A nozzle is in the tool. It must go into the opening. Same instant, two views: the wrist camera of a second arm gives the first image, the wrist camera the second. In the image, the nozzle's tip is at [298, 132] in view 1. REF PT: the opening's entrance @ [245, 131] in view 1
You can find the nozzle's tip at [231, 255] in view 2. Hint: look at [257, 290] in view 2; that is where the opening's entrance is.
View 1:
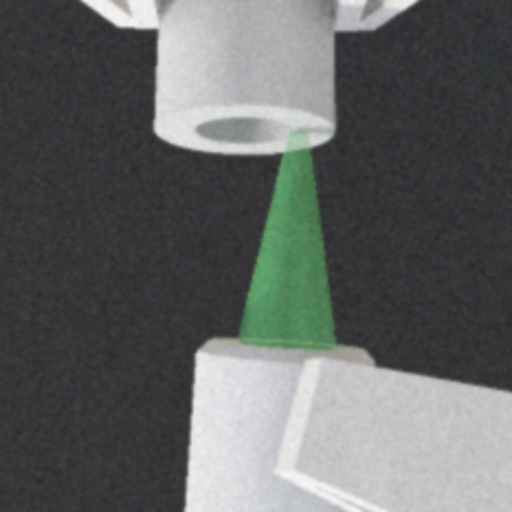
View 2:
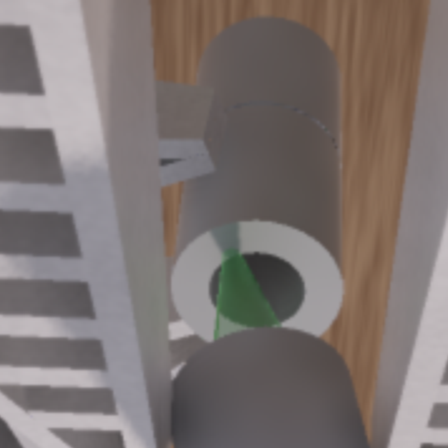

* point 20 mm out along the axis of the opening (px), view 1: [242, 342]
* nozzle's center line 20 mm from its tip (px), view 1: [286, 346]
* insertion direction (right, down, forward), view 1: [0.00, -0.93, 0.37]
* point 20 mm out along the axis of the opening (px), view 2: [249, 428]
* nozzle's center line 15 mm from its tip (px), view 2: [251, 354]
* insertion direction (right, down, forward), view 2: [0.01, -0.72, 0.69]
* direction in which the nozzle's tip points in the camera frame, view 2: [-0.16, -0.71, 0.69]
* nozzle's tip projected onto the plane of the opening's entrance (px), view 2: [231, 253]
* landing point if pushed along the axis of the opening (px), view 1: [298, 129]
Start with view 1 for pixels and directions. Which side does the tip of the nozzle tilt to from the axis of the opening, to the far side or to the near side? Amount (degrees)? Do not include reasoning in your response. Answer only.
9 degrees to the near side
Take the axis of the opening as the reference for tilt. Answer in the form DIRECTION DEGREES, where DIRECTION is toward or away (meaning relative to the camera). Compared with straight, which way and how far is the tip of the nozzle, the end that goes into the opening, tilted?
toward 9
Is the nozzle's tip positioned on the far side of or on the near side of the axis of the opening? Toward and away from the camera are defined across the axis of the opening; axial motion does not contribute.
near side
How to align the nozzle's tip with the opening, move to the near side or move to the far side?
far side
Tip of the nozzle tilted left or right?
Right
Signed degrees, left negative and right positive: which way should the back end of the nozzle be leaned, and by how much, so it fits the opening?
+3°
